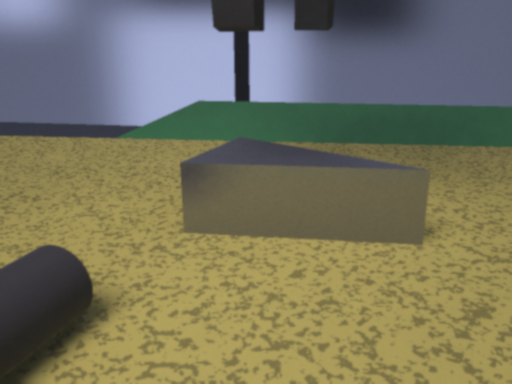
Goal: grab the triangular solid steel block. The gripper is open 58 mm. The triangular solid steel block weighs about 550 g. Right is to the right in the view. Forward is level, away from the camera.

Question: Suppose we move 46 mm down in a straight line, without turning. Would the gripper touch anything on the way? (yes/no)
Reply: no
